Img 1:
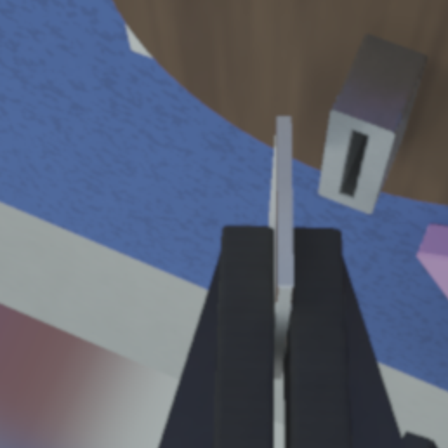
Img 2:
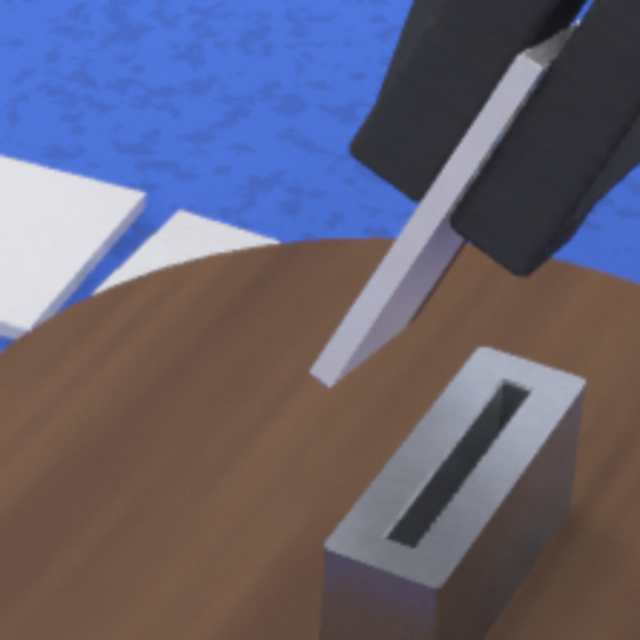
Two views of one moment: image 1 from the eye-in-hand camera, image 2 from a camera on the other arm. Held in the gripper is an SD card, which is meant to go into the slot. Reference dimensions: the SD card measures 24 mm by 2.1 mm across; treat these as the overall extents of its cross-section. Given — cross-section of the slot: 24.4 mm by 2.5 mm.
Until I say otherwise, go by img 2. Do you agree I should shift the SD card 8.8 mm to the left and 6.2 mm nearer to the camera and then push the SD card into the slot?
No. That move goes the wrong way. Swing the SD card's back end 27 degrees to the left and 11 degrees nearer to the camera, pivoting on its leading end. Move the SD card 8.8 mm to the right and 6.2 mm nearer to the camera. Then push it straight in.
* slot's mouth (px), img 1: (352, 167)
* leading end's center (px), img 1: (279, 170)
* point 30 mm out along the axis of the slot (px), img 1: (282, 330)
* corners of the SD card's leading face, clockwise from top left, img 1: (277, 115), (291, 115), (281, 219), (268, 218)
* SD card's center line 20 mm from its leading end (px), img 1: (279, 269)
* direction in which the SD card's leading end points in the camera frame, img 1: [0.02, -0.83, 0.55]
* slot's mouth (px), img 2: (461, 459)
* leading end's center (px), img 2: (364, 345)
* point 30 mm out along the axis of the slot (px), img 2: (490, 150)
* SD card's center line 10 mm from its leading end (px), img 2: (426, 252)
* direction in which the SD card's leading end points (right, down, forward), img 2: [-0.50, 0.81, 0.30]
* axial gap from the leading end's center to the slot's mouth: 6.2 mm
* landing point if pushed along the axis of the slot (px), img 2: (360, 405)
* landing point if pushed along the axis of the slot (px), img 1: (294, 137)
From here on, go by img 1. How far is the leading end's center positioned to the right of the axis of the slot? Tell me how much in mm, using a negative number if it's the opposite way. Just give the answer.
-10.7
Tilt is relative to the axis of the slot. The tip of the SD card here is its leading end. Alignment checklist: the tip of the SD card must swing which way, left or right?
right
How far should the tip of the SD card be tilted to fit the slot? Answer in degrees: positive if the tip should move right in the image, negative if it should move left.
+19°
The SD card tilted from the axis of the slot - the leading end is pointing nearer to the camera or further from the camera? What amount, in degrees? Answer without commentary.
22 degrees further
